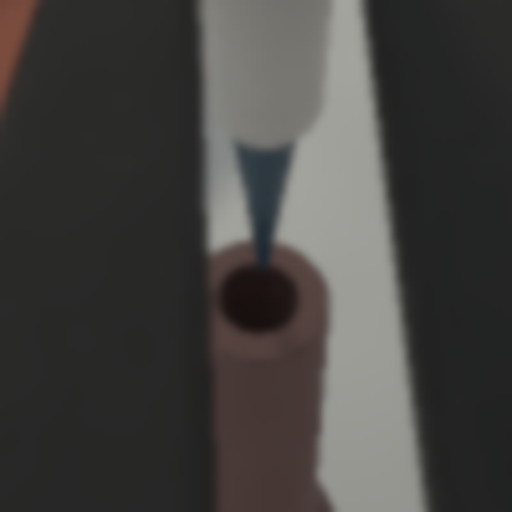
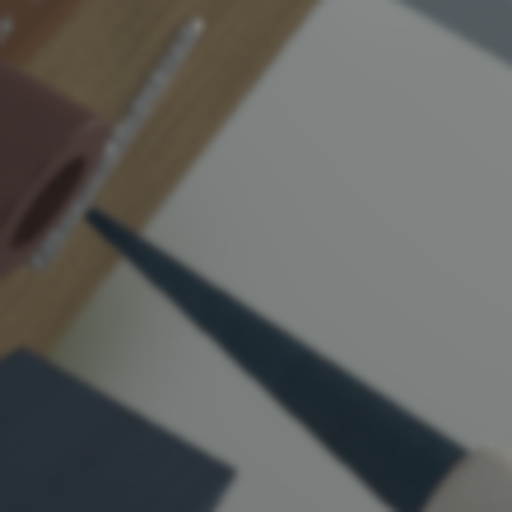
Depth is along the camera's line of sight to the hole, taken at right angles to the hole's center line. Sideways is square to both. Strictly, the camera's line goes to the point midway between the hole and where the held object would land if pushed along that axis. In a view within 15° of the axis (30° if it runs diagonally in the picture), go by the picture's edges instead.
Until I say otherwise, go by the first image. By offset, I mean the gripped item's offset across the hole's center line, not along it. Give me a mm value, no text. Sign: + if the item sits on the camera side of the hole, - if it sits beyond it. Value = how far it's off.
-2.4
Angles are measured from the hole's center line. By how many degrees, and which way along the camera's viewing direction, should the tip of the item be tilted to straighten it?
15° toward the camera
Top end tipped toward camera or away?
toward
